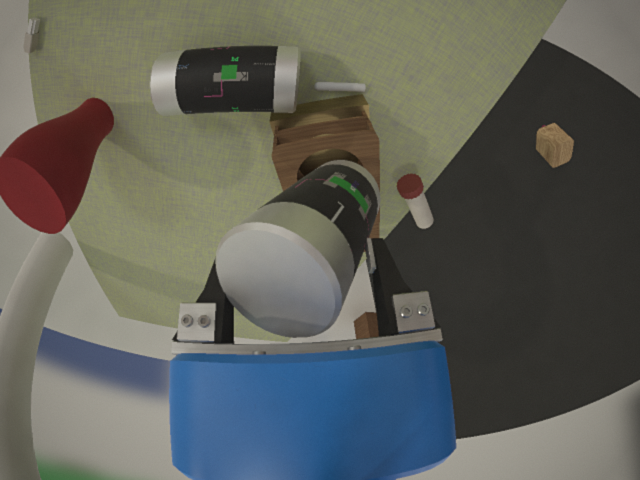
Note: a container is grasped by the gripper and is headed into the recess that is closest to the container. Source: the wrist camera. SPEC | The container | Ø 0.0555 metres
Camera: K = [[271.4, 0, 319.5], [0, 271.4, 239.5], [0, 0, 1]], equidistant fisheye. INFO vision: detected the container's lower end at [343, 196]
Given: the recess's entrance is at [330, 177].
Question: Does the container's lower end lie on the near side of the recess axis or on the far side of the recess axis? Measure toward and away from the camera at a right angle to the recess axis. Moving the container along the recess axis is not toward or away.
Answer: Near side
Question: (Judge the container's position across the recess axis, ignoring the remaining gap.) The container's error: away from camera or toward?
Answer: Toward the camera.
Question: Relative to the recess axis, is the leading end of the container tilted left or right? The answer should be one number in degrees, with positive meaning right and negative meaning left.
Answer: 18.0
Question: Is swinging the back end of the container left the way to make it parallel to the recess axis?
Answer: No
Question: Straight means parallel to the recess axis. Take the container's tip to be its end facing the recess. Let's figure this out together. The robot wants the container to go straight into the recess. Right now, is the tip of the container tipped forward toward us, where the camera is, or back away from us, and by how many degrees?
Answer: Back away from us, 27.4 degrees.
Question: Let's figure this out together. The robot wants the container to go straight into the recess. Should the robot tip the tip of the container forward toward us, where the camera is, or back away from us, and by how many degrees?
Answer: Forward toward us, 27.4 degrees.
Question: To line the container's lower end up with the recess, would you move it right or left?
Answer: Left
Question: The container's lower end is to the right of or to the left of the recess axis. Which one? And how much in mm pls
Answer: Right, 6.6 mm
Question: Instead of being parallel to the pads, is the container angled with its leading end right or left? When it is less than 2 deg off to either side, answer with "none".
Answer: Right
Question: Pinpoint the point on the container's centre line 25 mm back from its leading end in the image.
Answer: [333, 208]
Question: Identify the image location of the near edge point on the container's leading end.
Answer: [342, 162]
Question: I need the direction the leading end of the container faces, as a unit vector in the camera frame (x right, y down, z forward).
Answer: [0.32, -0.45, 0.83]
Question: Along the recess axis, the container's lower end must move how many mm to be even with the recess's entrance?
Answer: 31.4 mm
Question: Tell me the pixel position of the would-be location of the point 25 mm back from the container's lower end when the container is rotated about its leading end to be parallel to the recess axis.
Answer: [348, 221]
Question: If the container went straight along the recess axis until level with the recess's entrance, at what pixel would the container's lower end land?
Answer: [337, 170]
